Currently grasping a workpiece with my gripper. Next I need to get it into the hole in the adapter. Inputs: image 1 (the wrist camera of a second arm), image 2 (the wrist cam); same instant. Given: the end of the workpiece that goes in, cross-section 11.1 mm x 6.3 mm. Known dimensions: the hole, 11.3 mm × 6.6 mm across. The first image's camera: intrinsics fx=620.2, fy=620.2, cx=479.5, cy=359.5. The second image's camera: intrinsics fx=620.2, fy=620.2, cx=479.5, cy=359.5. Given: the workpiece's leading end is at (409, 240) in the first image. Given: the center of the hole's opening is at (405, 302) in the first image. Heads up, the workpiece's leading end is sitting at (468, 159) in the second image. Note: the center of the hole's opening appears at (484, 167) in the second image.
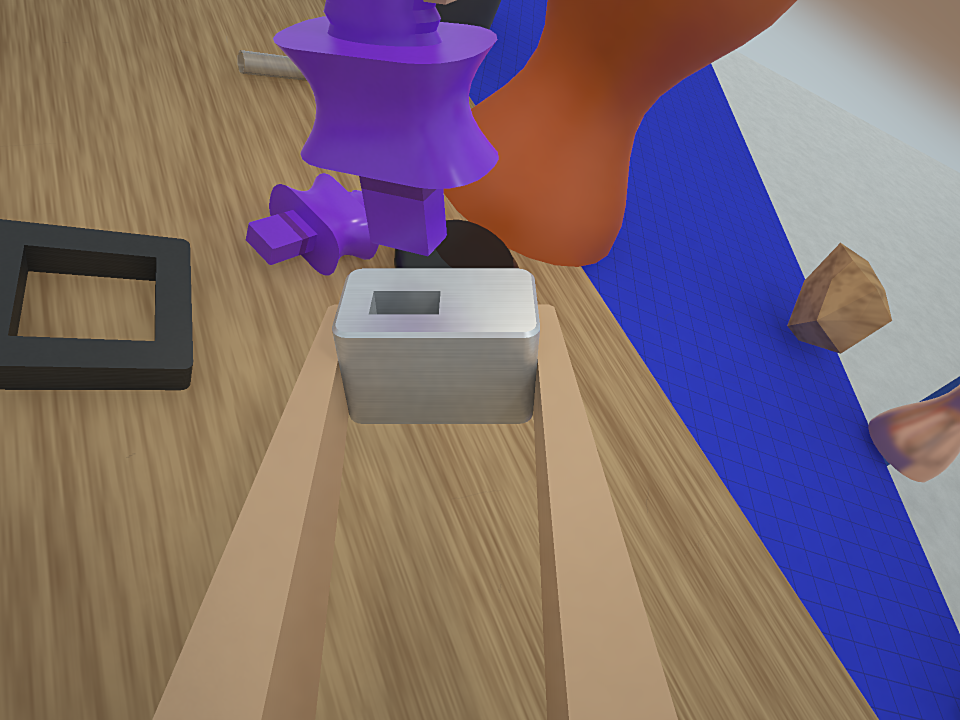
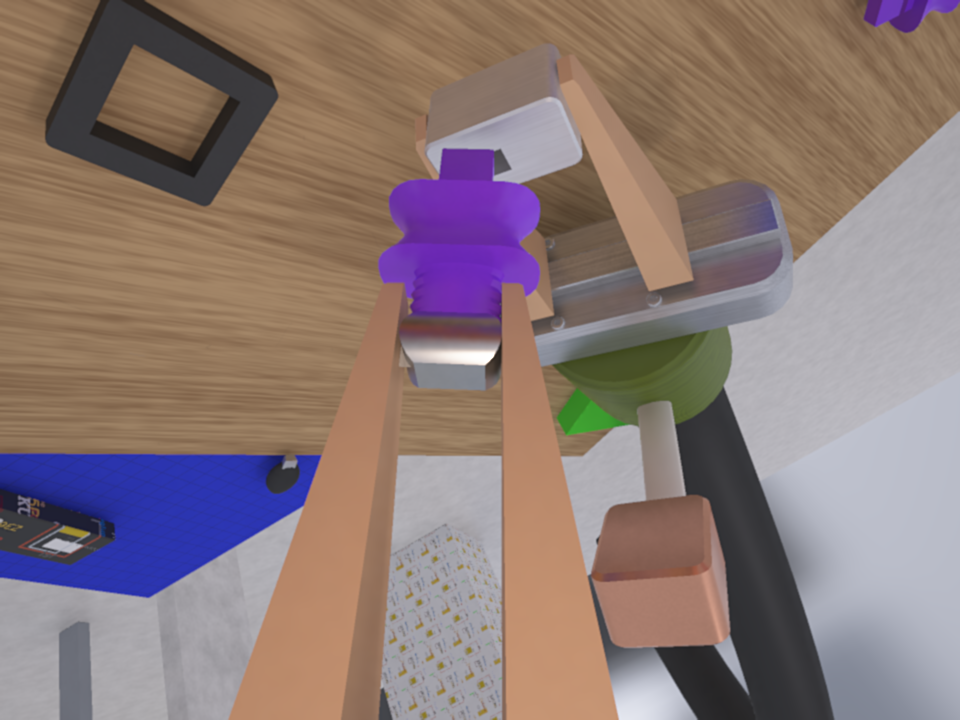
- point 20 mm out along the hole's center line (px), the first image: (394, 189)
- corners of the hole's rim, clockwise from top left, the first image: (373, 290), (440, 290), (438, 314), (368, 314)
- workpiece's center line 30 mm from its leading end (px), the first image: (384, 48)
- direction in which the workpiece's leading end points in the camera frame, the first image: [0.03, 0.73, 0.68]
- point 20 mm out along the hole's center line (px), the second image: (481, 230)
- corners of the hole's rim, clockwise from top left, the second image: (456, 165), (500, 148), (512, 169), (468, 184)
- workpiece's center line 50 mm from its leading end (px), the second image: (452, 357)
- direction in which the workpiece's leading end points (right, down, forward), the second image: [0.05, -0.86, 0.51]
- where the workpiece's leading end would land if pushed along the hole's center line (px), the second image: (469, 139)
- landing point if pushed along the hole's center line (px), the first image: (412, 274)
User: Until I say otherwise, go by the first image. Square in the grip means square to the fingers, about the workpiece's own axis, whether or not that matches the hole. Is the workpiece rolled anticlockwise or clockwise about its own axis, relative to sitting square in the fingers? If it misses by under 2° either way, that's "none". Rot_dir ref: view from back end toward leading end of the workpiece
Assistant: none
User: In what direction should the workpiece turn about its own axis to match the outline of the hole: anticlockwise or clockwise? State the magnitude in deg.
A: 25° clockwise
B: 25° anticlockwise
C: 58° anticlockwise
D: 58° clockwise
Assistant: B
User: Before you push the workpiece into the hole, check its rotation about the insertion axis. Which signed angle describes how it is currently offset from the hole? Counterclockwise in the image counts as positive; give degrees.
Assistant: -25°
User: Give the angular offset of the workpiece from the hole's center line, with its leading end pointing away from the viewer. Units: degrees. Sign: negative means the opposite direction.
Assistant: 1
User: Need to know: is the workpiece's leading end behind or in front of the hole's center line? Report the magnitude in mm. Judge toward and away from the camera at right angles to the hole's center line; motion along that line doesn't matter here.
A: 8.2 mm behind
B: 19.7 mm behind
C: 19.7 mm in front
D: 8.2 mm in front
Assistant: A
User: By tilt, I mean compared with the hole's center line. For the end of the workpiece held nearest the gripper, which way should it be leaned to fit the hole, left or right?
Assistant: right
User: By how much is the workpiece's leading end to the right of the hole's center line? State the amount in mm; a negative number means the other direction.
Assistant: 1.5
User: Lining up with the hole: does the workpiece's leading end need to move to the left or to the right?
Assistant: left
